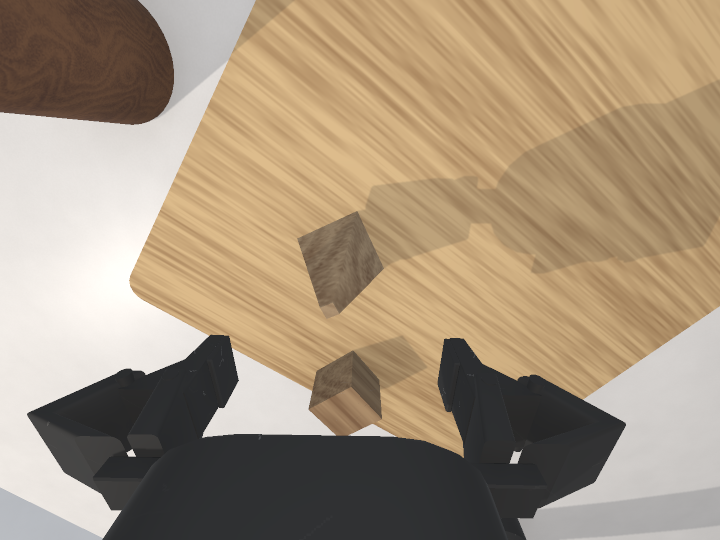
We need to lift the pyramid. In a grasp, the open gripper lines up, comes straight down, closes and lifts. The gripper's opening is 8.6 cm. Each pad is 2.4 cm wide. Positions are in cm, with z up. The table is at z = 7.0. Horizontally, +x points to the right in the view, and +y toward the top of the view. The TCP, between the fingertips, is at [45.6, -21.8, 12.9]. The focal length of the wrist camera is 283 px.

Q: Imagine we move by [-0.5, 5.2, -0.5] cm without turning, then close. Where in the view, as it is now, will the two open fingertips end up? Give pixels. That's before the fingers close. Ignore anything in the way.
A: [201, 235] and [439, 238]

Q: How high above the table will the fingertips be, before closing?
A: 5.4 cm

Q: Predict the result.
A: The fingers miss it, and close on air.

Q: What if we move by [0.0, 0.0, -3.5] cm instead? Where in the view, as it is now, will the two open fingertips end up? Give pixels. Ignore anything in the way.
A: [261, 313] and [424, 316]

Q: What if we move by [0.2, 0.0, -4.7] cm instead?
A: [273, 301] and [423, 303]

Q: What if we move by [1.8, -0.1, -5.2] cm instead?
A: [302, 299] and [449, 301]

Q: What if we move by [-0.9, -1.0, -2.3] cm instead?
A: [239, 343] and [408, 345]
